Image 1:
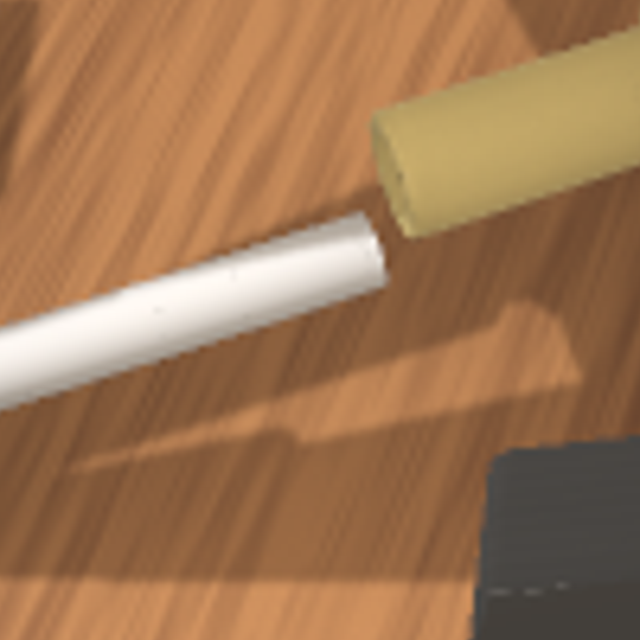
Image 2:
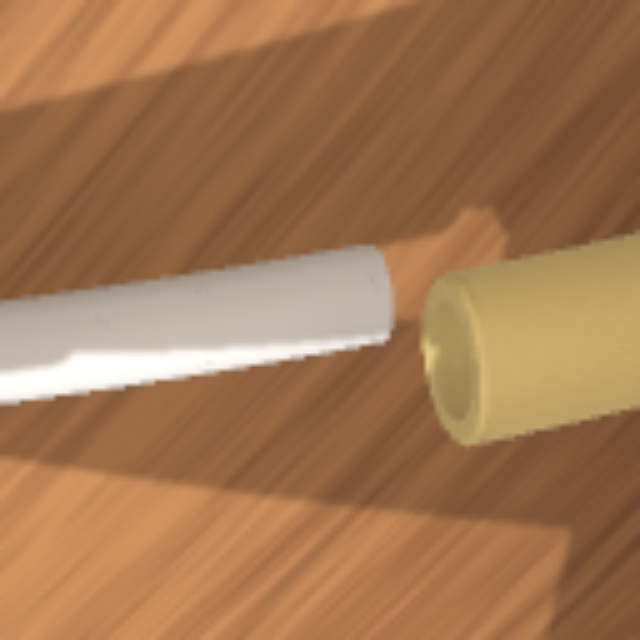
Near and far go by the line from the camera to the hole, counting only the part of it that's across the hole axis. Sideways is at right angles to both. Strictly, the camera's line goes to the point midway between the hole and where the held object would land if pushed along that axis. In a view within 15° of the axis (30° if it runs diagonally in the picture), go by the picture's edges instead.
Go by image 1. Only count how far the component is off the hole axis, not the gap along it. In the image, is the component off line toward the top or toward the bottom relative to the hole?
Toward the bottom

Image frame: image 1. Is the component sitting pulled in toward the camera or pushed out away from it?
Pushed out away from the camera, 7 mm.
